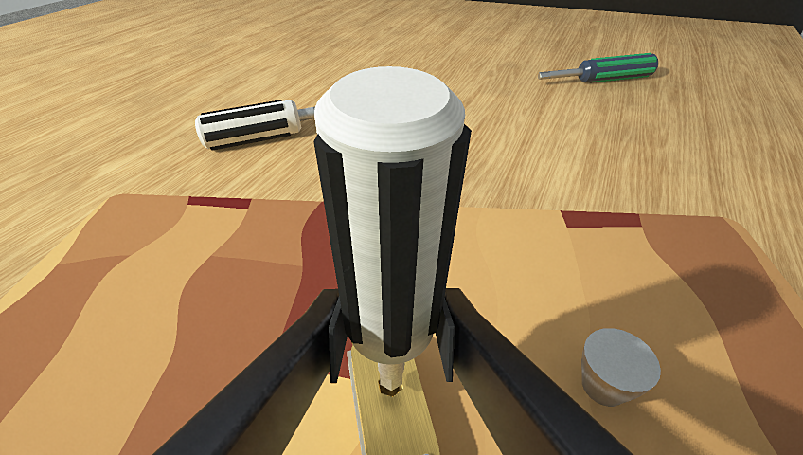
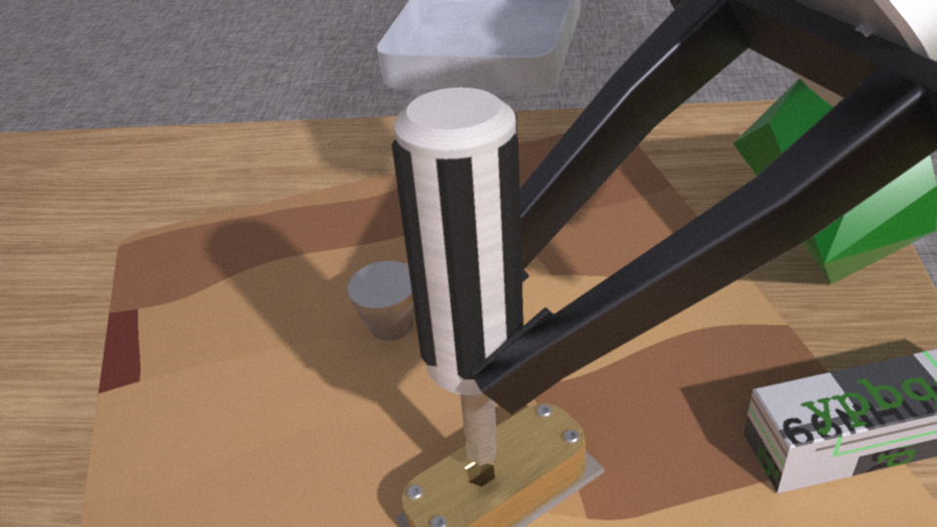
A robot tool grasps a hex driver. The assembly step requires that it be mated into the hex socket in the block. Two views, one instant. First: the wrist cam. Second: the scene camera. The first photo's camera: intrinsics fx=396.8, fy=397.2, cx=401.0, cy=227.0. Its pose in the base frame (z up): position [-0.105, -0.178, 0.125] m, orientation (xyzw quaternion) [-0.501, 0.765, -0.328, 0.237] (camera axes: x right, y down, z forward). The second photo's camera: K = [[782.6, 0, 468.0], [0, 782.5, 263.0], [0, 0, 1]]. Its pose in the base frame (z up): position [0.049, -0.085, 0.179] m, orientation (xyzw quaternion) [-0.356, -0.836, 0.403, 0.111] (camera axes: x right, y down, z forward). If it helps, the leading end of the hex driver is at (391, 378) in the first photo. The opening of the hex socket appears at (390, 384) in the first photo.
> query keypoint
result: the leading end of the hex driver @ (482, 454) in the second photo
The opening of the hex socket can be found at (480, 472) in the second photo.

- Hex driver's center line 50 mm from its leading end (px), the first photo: (391, 302)
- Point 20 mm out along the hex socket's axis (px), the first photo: (391, 356)
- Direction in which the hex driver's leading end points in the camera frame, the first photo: [-0.02, 0.70, 0.71]
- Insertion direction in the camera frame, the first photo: [-0.04, 0.75, 0.66]
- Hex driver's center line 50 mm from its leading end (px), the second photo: (471, 329)
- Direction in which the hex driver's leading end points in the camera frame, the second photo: [0.06, 0.80, 0.60]
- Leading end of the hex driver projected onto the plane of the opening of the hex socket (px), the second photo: (485, 470)
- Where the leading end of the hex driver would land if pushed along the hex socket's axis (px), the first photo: (390, 388)

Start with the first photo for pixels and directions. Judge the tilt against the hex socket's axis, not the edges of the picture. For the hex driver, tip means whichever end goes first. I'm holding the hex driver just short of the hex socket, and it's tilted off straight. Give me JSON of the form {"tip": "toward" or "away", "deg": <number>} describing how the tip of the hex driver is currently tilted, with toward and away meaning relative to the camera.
{"tip": "away", "deg": 4}

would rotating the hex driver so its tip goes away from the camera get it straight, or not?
no

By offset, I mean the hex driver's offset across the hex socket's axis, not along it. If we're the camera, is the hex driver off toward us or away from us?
toward us

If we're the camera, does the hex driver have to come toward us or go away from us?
away from us

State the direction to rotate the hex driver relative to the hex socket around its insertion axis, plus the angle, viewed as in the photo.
counterclockwise, 12°

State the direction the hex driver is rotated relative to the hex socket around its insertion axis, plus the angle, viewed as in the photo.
clockwise, 12°
